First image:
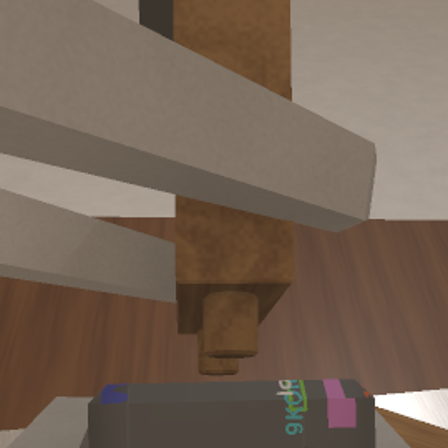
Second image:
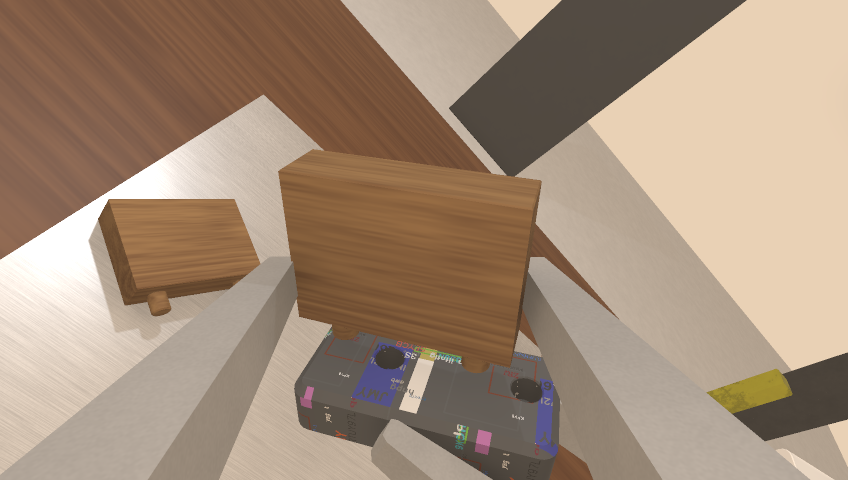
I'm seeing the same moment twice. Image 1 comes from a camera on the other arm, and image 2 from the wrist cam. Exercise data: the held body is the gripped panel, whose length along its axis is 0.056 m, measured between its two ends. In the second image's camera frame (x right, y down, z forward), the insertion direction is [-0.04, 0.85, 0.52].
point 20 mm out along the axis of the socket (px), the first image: (219, 260)

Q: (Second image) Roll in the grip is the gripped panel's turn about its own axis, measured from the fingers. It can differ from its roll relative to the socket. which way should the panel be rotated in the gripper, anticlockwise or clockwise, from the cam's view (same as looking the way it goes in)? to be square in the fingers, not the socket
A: anticlockwise

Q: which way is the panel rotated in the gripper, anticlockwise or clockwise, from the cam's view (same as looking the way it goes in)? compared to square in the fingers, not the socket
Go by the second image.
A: clockwise
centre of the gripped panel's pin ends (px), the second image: (408, 347)
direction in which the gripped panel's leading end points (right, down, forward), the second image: [-0.02, 0.87, 0.50]
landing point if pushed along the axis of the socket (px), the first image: (224, 387)

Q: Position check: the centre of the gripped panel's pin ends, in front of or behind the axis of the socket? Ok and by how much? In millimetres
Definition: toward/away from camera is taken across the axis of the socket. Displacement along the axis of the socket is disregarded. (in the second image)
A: behind, 5.0 mm

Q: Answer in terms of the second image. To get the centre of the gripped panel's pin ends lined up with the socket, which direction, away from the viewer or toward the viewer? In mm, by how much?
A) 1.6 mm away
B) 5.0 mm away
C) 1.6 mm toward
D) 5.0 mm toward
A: D
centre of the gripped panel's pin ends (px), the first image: (223, 366)

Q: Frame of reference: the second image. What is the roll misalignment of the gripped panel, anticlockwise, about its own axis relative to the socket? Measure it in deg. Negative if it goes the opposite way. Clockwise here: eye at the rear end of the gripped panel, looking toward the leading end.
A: -3
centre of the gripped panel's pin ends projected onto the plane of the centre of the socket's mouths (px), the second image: (408, 356)
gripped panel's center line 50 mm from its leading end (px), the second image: (408, 196)
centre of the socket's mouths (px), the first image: (222, 385)
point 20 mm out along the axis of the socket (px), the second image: (462, 321)
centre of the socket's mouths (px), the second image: (456, 372)

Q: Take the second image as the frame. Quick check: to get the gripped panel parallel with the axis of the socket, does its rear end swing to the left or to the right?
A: right

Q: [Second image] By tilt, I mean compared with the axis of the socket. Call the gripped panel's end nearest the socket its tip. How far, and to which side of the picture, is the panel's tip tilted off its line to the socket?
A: 2° to the right

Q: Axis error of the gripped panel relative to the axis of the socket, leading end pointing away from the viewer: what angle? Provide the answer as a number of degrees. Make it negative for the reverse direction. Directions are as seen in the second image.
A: -1

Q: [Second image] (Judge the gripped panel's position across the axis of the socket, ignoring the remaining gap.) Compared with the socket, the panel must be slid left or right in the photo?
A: Right

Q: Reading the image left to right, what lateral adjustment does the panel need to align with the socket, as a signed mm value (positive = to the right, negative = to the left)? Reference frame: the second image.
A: +14.9 mm
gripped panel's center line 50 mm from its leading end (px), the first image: (220, 91)

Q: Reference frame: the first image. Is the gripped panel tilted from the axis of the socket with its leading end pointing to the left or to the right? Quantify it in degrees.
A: left, 1 degree
